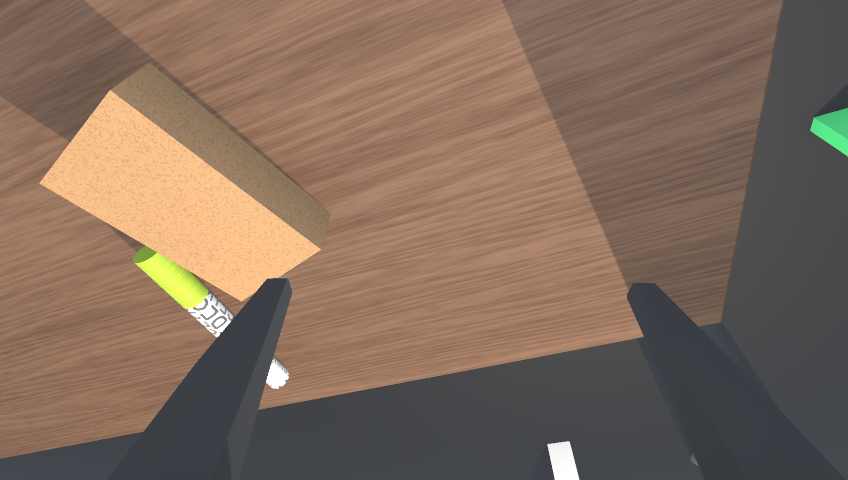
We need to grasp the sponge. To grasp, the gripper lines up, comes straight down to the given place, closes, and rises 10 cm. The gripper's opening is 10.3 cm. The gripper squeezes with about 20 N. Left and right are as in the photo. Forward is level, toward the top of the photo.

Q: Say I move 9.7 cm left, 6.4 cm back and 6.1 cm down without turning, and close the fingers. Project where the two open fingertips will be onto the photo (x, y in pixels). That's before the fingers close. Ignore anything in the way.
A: [160, 276] and [357, 279]

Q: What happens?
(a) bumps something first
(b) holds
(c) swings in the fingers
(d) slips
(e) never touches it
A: d

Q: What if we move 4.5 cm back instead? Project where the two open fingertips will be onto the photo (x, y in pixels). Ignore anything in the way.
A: [316, 362] and [589, 365]

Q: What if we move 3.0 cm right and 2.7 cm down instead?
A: [393, 226] and [685, 230]

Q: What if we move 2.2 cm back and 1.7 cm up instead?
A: [291, 373] and [626, 377]
